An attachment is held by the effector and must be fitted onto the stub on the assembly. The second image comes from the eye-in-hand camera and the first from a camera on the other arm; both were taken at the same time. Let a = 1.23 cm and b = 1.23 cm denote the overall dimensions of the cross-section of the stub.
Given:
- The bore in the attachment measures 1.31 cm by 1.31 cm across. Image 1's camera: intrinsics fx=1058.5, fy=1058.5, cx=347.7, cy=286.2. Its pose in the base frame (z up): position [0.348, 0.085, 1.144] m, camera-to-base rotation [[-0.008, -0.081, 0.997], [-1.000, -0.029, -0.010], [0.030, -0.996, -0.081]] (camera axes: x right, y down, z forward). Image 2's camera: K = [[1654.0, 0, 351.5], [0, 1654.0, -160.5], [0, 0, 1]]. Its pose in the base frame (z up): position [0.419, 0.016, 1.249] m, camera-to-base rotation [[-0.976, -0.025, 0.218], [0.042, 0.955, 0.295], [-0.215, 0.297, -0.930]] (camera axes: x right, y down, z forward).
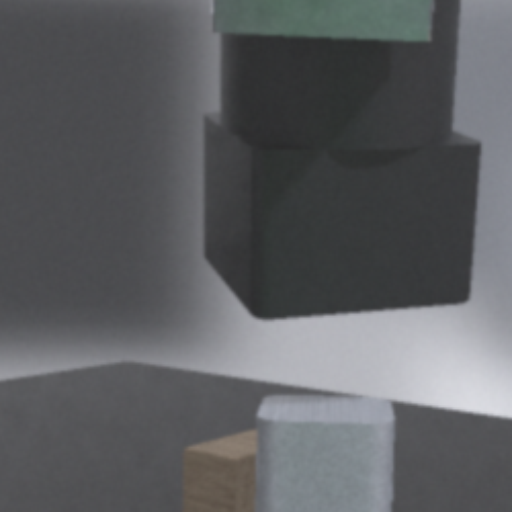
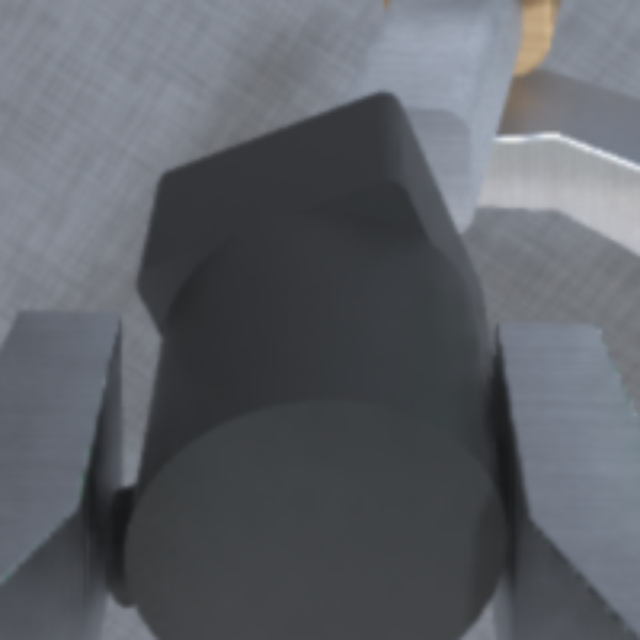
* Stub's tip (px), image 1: (326, 408)
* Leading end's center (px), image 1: (330, 279)
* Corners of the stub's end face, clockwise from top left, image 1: (265, 394), (389, 397), (395, 424), (255, 420)
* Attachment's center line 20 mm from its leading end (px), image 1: (337, 67)
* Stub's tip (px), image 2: (401, 170)
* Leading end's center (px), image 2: (322, 237)
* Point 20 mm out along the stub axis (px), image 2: (352, 299)
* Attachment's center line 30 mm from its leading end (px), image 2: (317, 486)
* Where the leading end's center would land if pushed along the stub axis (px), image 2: (352, 167)
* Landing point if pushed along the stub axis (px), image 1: (327, 399)

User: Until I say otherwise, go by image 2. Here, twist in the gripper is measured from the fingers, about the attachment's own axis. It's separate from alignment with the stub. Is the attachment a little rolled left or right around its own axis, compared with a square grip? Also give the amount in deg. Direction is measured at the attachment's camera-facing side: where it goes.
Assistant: Left, 24 degrees

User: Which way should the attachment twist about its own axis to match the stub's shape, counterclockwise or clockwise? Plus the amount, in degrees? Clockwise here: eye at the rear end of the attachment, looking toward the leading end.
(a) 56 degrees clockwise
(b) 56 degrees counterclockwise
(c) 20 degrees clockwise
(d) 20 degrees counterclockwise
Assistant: c

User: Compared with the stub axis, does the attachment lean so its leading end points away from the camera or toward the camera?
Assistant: Away

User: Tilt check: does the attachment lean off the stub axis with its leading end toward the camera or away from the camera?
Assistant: Away

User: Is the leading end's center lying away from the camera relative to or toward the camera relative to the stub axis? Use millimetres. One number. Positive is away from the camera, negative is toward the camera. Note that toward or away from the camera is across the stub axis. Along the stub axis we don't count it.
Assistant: +1.6

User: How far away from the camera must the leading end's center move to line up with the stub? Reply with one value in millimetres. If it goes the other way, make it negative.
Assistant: -1.6

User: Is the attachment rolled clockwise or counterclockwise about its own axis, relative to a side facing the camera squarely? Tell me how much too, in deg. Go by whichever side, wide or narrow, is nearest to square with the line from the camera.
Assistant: Counterclockwise, 24 degrees
